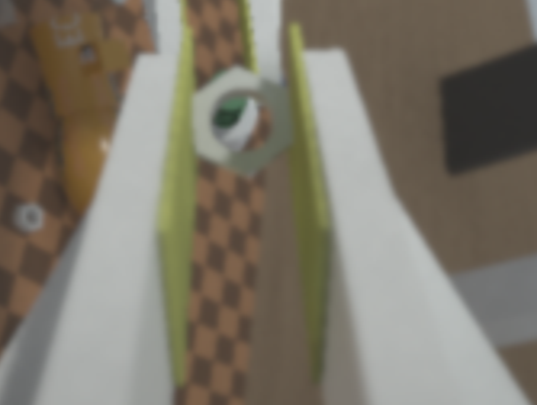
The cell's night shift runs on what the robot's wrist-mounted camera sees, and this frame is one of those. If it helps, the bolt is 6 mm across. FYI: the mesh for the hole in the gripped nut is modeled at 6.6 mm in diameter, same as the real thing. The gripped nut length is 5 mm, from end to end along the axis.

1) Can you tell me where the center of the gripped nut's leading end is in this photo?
[242, 127]
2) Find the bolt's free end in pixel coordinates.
[229, 90]
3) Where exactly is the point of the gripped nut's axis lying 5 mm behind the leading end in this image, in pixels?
[242, 119]
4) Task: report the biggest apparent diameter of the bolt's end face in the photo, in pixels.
42
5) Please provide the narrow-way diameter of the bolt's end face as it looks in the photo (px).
40
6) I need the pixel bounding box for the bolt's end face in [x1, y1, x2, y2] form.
[208, 69, 250, 110]
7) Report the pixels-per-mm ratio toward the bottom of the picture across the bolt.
7.1
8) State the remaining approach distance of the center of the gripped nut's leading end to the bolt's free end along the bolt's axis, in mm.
Hard to tell from nearly end-on: about 21 to 33 mm. A side view would settle it.
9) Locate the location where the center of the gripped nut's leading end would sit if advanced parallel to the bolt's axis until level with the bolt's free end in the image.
[233, 148]
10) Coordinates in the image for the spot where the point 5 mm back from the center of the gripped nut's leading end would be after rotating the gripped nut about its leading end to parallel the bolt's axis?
[244, 121]
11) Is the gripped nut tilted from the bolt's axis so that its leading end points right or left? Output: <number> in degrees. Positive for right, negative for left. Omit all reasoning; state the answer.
3
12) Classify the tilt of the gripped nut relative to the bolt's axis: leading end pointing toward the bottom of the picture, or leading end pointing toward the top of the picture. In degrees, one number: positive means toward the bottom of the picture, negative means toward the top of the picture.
2
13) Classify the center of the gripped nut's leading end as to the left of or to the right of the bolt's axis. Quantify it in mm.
1 mm right
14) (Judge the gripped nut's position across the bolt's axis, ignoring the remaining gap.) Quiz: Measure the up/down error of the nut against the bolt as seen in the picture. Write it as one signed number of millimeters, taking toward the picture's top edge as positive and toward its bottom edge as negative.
-8 mm
